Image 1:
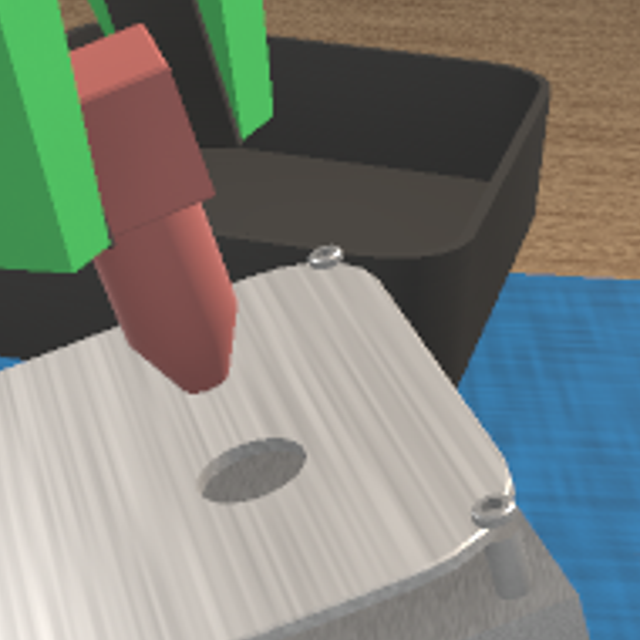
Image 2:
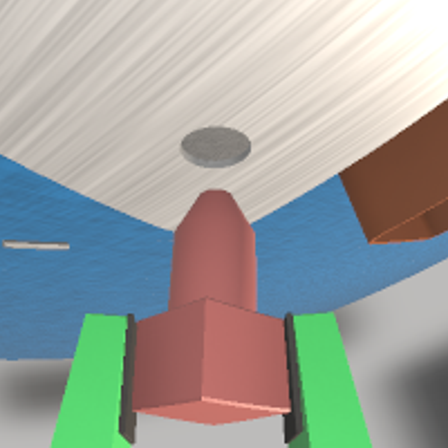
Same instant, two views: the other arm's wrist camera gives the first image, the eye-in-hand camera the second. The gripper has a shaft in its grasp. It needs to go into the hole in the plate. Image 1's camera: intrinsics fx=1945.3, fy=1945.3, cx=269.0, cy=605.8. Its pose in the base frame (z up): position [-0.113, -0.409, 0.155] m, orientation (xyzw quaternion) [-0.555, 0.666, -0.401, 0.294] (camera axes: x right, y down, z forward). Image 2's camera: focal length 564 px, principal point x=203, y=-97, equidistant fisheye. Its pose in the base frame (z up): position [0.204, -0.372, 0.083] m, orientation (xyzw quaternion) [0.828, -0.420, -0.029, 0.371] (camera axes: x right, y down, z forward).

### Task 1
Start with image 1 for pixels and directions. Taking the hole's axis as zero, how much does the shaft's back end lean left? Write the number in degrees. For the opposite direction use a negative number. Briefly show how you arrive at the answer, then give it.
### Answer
Tip at x=205, y=379
30 mm back along its center line: x=128, y=184
If it were straight, that would be at x=133, y=180
The difference has a component of 6.5 px left
At about 7.79 px/mm, that's 6.5 / 7.79 = 0.8 mm
Its back end leans asin(0.8 / 30) = 2° that way, so its tip points right
Answer: 2
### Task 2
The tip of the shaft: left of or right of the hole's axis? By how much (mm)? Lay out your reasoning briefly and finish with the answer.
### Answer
Tip at x=205, y=379, hole at x=250, y=470
Gap along the axis ≈ 14.9 mm
Pushed straight in, it lands at x=237, y=469
Its miss has a component of 12.4 px left
Scale that way ≈ 7.11 px/mm
Offset = 12.4 / 7.11 = 1.7 mm
Answer: 1.7 mm left
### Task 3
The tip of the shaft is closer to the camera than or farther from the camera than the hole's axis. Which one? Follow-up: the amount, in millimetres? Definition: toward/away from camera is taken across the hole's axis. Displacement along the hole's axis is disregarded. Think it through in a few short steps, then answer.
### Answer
Image 1: tip at x=205, y=379, hole at x=250, y=470
Image 2: tip at x=215, y=197, hole at x=215, y=148
Let g be the gap along the axis, d the offset away from image 1's camera, and s the offset to the right in image 1
s ≈ -1.7 mm
In image 1 it looks 13.8 mm out along the axis: 0.87 g + 0.49 d = 13.8
In image 2 it looks 10.5 mm out along the axis: 0.8 g - 0.43 d + 0.42 s = 10.5
Solving: g = 14.9 mm, d = 1.7 mm
Answer: 1.7 mm farther
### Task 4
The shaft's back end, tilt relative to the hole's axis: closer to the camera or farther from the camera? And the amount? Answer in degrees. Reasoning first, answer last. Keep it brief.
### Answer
Tip at x=205, y=379
30 mm back along its center line: x=128, y=184
If it were straight, that would be at x=133, y=180
The difference has a component of 2.0 px closer to the camera
At about 2.76 px/mm, that's 2.0 / 2.76 = 0.7 mm
Its back end leans asin(0.7 / 30) = 1° that way, so its tip points farther from the camera
Answer: 1° closer
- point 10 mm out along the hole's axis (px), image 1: x=229, y=410
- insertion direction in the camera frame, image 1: [0.29, 0.79, 0.55]
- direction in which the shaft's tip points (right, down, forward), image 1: [0.31, 0.77, 0.56]
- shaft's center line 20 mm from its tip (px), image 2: x=213, y=284
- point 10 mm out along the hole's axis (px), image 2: x=216, y=184
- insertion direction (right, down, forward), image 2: [0.00, -0.47, 0.88]
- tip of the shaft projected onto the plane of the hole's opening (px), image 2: x=214, y=142
